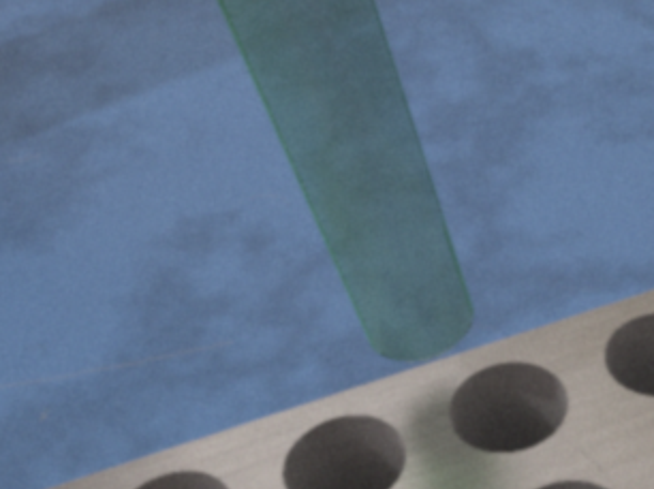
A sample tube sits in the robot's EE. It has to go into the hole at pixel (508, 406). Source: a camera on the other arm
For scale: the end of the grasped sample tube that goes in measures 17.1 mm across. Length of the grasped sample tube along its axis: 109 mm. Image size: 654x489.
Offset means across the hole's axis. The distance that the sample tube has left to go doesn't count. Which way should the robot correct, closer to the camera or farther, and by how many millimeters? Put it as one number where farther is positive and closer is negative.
-9.9 mm
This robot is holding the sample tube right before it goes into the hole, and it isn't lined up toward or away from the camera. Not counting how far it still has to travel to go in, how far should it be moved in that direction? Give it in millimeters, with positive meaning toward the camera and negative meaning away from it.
+9.9 mm
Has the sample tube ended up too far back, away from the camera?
Yes
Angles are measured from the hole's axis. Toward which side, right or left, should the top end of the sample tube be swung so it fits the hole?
right
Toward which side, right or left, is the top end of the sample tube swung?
left
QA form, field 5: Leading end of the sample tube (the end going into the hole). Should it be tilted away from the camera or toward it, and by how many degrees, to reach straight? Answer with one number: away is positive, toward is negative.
1.5°
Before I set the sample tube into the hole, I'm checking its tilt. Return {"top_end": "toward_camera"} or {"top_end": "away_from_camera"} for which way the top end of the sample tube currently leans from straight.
{"top_end": "away_from_camera"}
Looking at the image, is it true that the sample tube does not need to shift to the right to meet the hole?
No
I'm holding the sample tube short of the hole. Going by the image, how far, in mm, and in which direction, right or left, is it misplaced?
10.3 mm, left
